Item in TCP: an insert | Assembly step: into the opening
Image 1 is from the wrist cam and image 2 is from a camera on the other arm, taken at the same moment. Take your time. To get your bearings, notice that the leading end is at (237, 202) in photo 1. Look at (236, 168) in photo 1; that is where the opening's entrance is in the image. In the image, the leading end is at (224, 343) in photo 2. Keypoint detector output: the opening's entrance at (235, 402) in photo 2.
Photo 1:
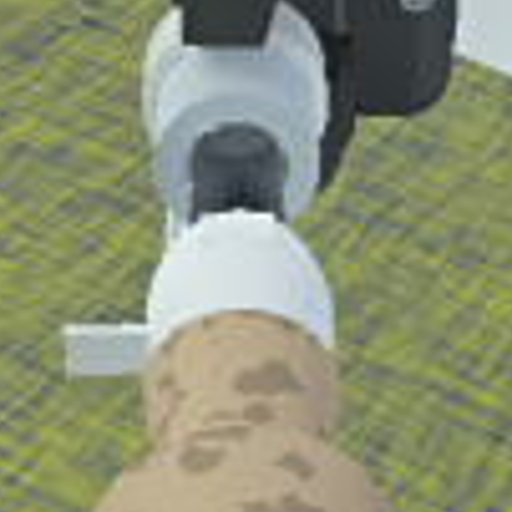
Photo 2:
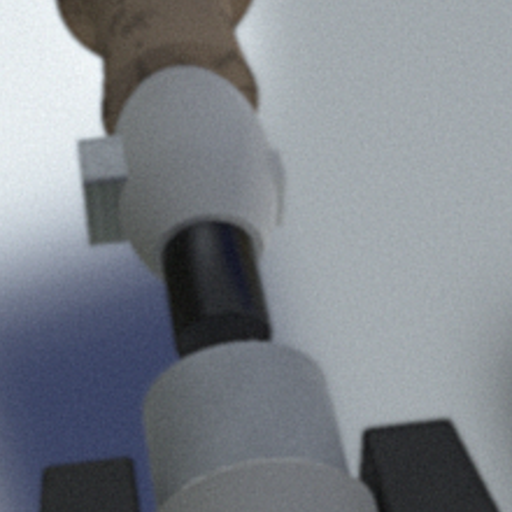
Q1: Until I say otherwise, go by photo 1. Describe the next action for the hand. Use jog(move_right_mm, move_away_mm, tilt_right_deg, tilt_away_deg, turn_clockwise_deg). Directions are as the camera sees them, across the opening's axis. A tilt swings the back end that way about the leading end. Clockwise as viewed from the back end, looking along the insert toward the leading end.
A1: jog(0.0, 0.0, 0, 0, 0)
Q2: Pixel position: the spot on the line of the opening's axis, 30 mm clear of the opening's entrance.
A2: (239, 323)
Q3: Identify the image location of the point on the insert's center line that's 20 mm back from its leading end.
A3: (239, 307)
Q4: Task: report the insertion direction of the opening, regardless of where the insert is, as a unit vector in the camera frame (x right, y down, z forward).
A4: [-0.03, -0.57, 0.82]
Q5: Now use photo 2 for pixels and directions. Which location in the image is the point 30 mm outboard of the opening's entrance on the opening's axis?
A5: (193, 179)
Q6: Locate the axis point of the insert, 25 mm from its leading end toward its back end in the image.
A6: (190, 164)
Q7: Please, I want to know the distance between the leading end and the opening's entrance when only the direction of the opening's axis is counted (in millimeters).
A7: 7.2
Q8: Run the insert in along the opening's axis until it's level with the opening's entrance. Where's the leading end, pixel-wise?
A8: (235, 402)
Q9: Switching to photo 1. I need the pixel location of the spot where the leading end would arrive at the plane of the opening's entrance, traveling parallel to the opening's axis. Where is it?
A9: (236, 168)
